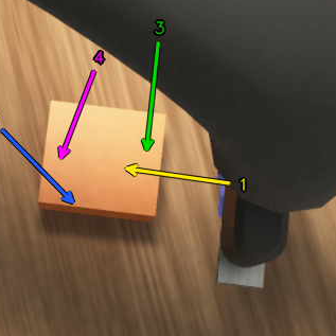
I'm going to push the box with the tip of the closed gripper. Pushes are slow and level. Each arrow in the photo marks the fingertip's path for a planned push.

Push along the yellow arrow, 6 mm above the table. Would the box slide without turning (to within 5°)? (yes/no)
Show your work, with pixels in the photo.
The push goes from (228, 183) to (127, 168).
In the photo, it goes mostly left.
The center of mass is at (101, 162).
The push's line passes through the center of mass.
Pushing left, through the center of mass, slides it with almost no turn.
Answer: yes
